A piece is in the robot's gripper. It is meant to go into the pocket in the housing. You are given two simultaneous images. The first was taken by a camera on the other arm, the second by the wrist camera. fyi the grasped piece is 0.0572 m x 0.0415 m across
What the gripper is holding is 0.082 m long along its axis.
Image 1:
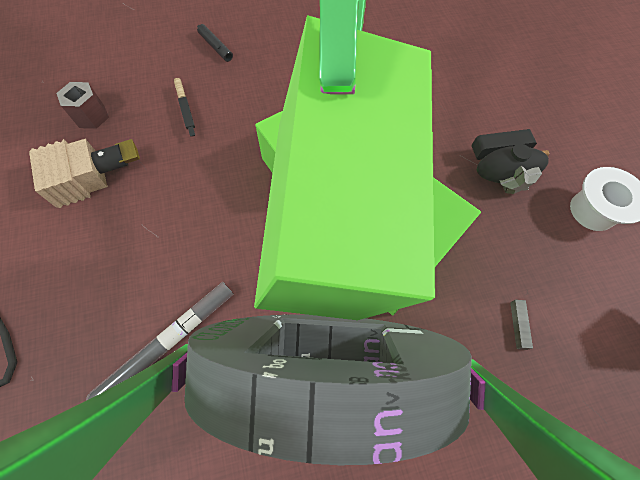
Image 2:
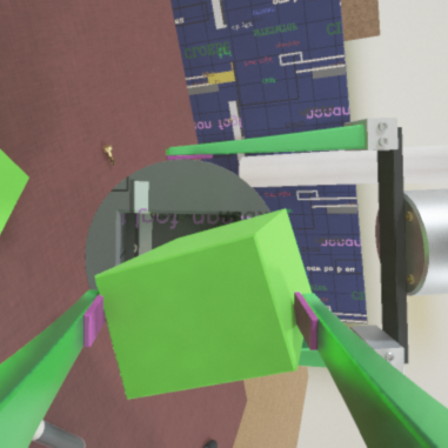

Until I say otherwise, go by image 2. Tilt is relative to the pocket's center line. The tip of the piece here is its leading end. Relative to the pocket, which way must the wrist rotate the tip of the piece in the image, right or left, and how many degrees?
Left, 17 degrees

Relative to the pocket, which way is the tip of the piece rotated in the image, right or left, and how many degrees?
Right, 17 degrees

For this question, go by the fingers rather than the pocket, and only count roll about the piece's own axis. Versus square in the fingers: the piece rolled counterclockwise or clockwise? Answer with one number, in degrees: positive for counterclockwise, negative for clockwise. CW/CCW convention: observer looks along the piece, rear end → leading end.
18

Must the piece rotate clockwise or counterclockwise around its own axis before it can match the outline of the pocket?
Clockwise

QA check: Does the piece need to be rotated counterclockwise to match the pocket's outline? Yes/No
No

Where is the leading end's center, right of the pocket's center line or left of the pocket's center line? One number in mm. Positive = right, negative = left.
32.3

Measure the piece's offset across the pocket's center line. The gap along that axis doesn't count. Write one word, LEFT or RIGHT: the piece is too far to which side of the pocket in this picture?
RIGHT

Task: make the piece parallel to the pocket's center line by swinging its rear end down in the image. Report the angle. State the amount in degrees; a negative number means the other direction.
1
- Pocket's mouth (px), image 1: (328, 335)
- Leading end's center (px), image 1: (327, 305)
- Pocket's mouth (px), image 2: (178, 257)
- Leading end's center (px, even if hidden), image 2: (241, 264)
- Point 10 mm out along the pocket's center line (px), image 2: (176, 262)
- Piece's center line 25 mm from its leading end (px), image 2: (230, 277)
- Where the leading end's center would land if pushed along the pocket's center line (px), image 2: (239, 257)
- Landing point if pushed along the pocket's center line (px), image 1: (325, 357)
